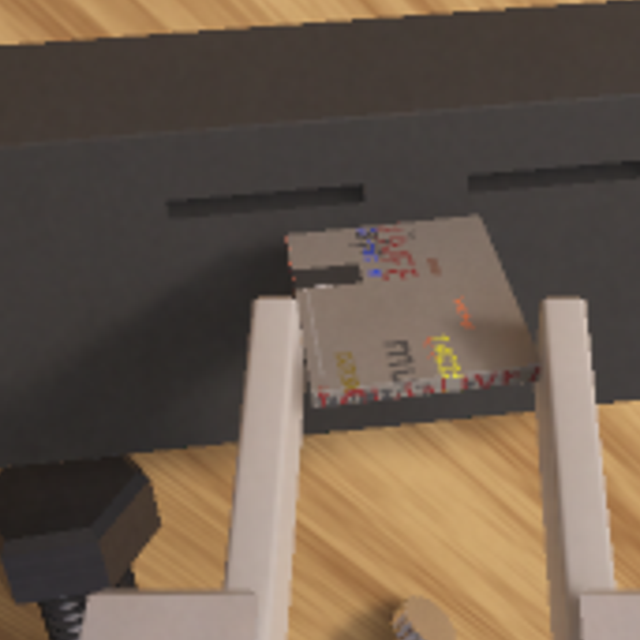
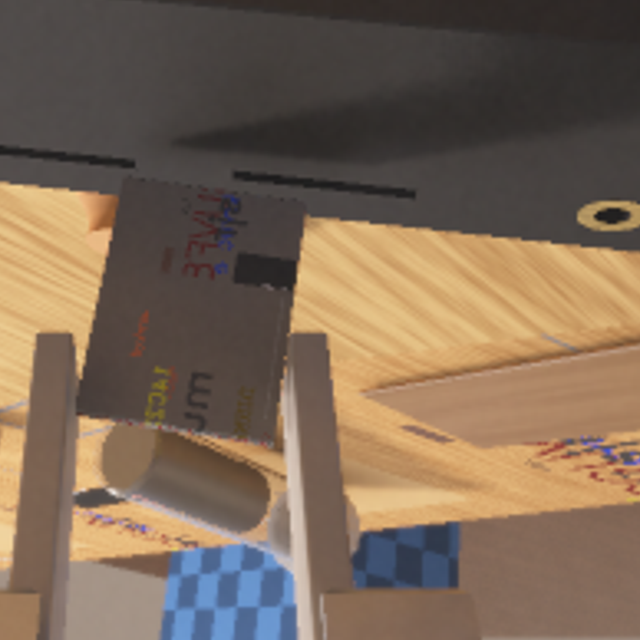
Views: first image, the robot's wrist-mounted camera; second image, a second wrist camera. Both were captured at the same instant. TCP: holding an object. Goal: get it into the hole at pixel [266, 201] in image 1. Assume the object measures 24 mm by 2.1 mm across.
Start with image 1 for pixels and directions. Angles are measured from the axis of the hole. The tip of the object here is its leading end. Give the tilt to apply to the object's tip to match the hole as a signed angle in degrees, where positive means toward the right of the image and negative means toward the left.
+1.9°
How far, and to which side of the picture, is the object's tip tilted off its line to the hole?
1.9° to the left
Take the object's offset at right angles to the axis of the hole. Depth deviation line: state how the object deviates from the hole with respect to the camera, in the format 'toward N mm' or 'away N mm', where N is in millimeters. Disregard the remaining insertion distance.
away 4.1 mm
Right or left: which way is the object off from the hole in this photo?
It's off to the right.
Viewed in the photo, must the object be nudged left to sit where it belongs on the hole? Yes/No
Yes
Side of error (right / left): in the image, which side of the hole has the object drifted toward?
Right
